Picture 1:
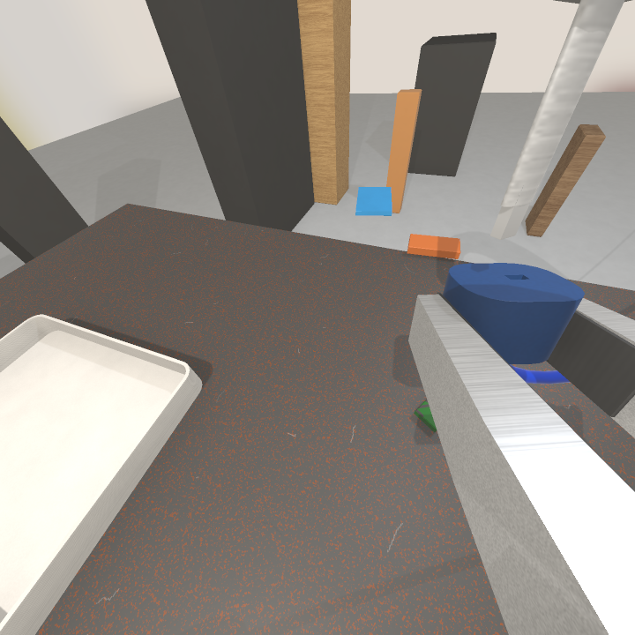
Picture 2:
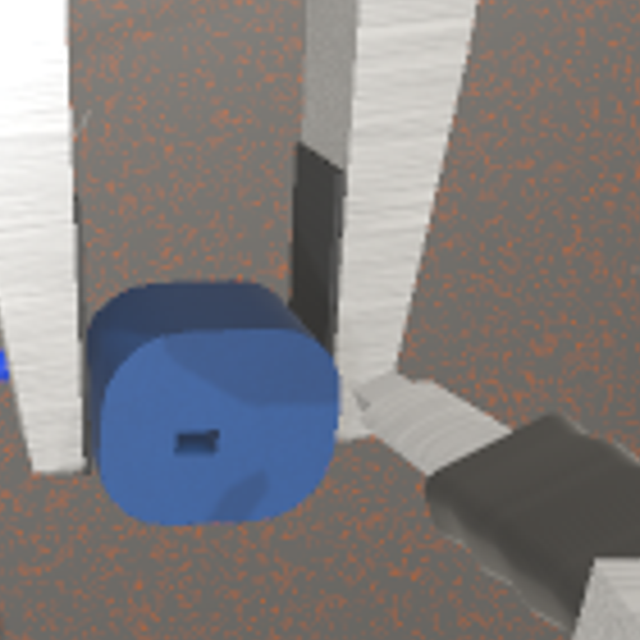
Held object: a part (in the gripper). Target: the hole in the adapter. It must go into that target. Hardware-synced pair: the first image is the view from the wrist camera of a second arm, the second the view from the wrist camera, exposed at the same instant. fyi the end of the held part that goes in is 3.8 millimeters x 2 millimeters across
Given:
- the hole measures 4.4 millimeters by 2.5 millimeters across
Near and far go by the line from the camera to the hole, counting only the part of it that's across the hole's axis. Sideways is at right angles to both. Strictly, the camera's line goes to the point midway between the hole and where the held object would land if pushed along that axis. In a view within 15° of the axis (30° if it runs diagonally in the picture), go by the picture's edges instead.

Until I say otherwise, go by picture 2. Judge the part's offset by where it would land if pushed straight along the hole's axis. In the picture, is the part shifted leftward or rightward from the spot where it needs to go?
It's shifted rightward.
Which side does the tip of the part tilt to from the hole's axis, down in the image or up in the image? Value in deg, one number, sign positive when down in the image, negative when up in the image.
7.5
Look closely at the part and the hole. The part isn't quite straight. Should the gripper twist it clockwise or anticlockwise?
clockwise
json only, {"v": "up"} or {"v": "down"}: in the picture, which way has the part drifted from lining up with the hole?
{"v": "up"}
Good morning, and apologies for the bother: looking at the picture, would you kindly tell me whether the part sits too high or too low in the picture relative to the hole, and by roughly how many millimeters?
Too high, by 10.1 mm
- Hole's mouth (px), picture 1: [516, 277]
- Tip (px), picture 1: [502, 235]
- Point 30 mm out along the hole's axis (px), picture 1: [582, 113]
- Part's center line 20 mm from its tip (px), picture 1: [567, 84]
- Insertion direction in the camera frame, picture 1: [0.02, 0.85, 0.53]
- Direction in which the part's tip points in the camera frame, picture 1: [0.03, 0.77, 0.63]
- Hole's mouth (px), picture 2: [196, 442]
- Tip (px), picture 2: [375, 388]
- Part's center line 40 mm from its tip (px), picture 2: [589, 534]
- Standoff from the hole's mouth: 1.22 cm
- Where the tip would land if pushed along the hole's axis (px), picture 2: [334, 343]
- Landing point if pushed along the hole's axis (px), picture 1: [481, 297]
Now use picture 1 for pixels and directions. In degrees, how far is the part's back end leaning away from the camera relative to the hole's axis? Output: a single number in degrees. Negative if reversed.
-6.2
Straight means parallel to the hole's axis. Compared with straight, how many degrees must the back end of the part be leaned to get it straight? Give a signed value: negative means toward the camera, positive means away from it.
+6.2°
